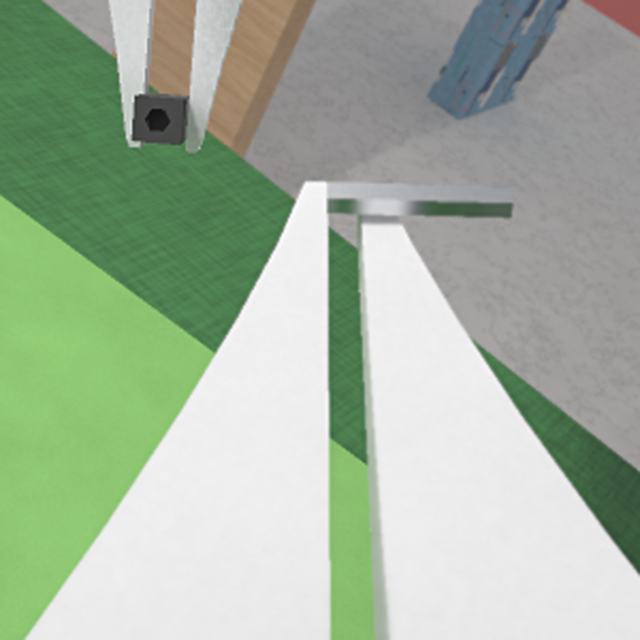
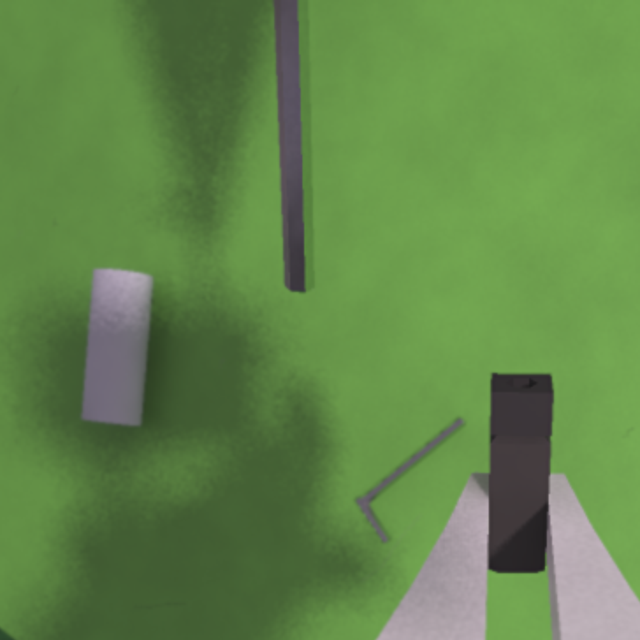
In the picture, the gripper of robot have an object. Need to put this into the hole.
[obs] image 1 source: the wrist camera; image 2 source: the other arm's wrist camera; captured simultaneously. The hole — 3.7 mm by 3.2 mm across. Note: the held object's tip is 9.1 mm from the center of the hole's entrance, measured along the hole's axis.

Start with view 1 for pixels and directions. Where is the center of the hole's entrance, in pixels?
(157, 120)
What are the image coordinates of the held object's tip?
(338, 180)
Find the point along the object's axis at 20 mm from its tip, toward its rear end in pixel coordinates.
(340, 186)
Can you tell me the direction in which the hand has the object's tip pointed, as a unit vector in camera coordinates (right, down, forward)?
[0.04, -0.10, 0.99]
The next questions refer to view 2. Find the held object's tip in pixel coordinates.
(299, 288)
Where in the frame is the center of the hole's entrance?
(521, 382)
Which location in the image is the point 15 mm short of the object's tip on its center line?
(295, 150)
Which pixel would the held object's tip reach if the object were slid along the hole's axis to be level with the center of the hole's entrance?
(305, 364)
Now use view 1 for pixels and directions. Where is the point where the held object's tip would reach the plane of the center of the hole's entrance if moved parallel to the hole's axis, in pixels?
(333, 174)
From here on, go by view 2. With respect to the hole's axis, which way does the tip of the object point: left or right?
Left
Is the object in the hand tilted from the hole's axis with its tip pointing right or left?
Left
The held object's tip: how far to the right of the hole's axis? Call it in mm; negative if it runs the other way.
-25.2
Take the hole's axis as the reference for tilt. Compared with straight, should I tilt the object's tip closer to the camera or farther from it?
Closer to the camera.
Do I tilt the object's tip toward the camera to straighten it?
Yes.
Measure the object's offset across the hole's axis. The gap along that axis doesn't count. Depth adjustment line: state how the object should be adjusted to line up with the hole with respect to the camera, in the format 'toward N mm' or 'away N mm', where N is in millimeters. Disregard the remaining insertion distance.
toward 8.0 mm
